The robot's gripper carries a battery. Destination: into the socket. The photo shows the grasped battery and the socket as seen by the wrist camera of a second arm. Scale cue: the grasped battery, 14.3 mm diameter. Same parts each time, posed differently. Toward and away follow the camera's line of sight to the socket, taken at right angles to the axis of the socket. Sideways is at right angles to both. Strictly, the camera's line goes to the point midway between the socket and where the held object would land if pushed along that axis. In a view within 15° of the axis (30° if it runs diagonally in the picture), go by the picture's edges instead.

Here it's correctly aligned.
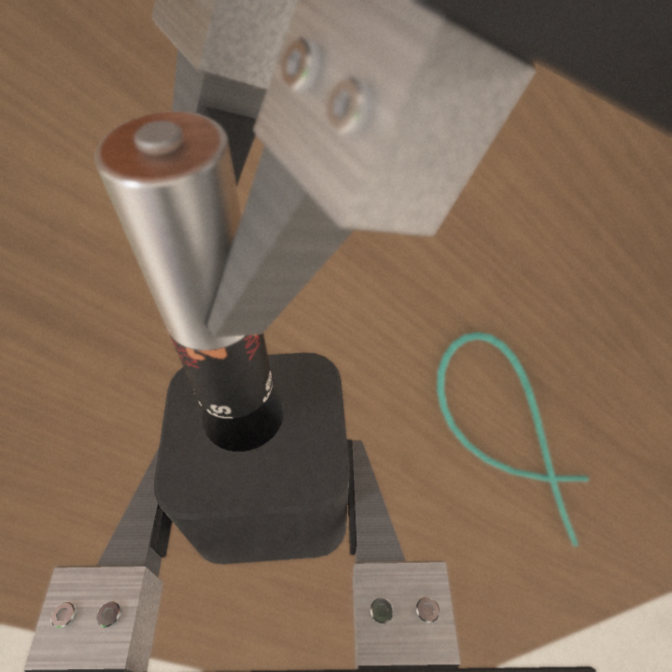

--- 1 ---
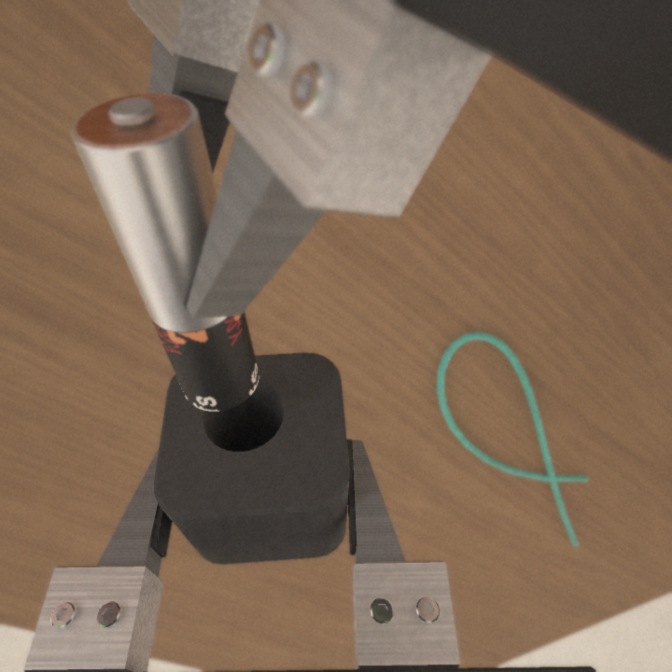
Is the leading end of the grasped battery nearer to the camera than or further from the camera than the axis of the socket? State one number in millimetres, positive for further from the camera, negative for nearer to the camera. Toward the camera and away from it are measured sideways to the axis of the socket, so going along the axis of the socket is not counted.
1.7
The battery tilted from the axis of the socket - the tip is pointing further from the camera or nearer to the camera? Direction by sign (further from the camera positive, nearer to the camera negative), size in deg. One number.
-5
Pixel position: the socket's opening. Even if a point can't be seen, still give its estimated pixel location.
[243, 414]

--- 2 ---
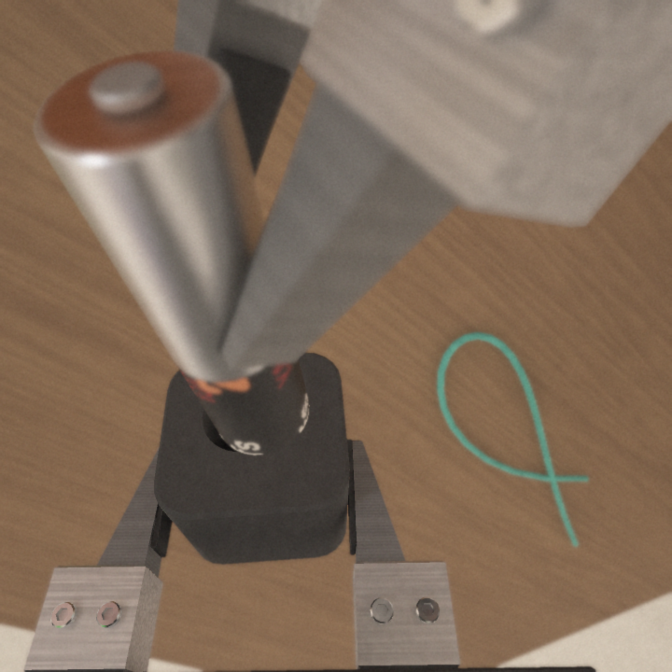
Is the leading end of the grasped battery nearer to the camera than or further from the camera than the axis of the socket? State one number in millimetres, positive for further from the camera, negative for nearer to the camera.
-14.4
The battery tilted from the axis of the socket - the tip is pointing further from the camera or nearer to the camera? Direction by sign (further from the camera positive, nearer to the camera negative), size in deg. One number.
1
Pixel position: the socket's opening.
[243, 414]

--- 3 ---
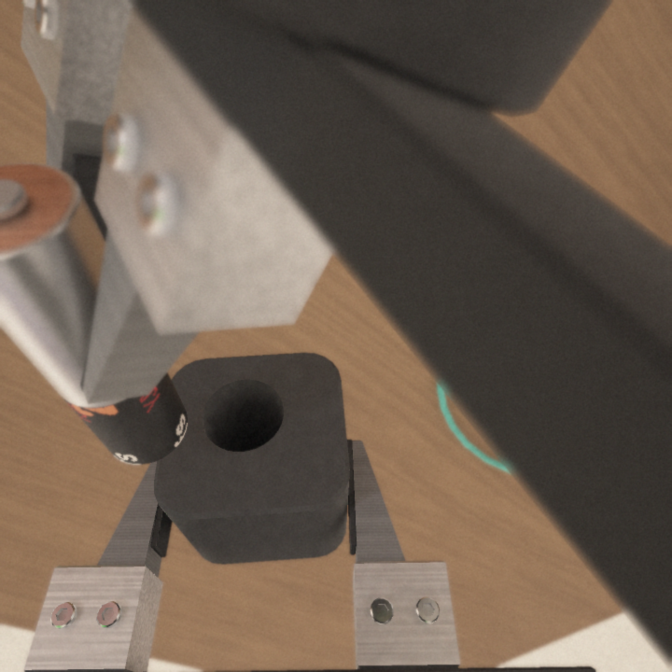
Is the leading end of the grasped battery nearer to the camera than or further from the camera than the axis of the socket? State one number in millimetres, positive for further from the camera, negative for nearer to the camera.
-0.3
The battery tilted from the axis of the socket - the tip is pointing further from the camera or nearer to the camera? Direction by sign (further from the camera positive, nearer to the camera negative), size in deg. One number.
2
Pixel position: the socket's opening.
[243, 414]

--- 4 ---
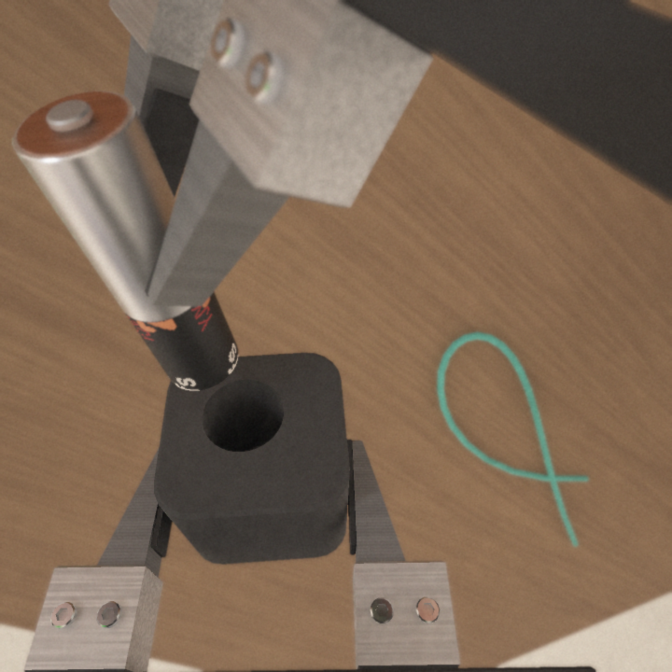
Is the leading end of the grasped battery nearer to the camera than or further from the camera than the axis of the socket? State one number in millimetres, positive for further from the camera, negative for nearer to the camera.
8.0
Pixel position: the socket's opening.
[243, 414]

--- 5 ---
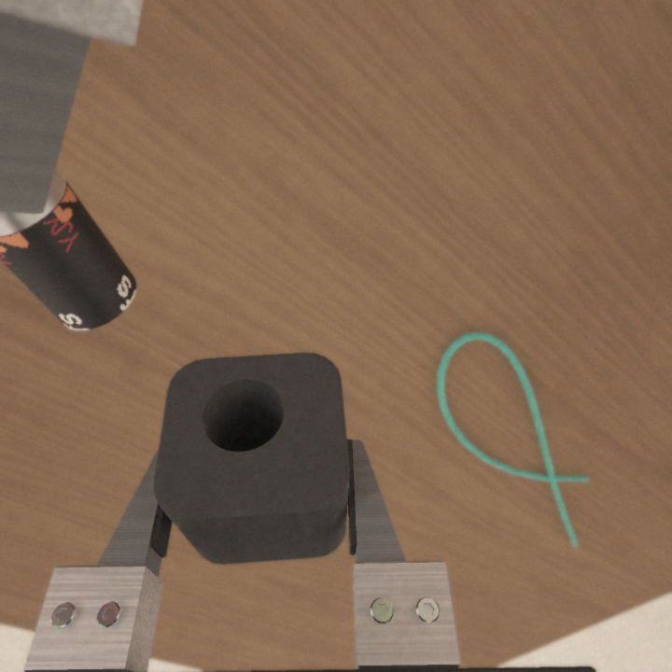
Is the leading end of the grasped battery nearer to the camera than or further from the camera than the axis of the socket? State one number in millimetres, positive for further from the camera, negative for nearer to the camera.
18.6
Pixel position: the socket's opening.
[243, 414]

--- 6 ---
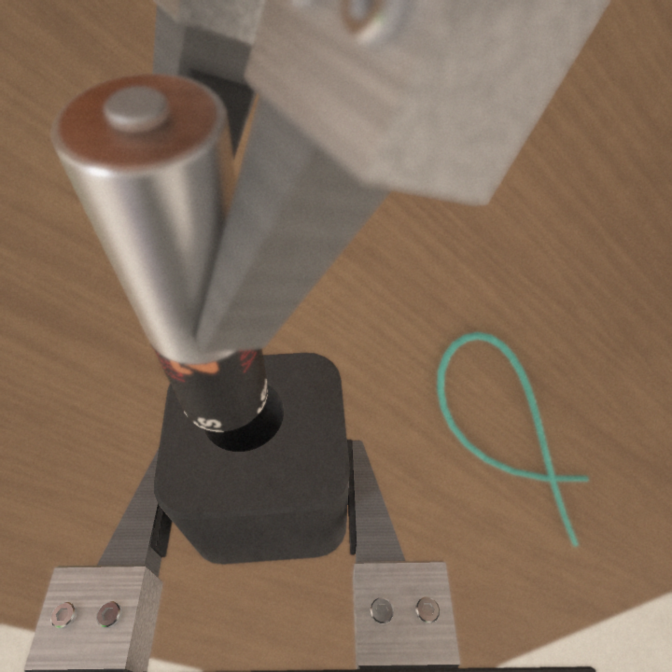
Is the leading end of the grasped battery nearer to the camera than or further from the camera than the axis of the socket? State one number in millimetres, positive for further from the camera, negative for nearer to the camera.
-6.4
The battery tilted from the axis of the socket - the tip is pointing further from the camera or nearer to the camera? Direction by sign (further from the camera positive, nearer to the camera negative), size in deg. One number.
4
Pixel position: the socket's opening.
[243, 414]

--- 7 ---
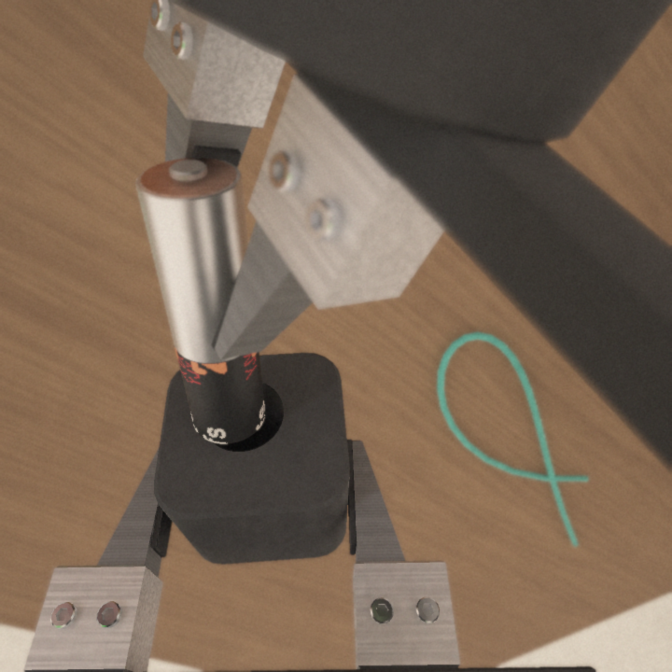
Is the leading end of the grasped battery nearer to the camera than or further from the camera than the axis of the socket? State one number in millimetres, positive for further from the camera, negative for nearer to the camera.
-0.4
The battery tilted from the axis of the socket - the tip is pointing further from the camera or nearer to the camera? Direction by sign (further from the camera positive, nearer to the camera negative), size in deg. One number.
-11
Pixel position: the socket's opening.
[243, 414]
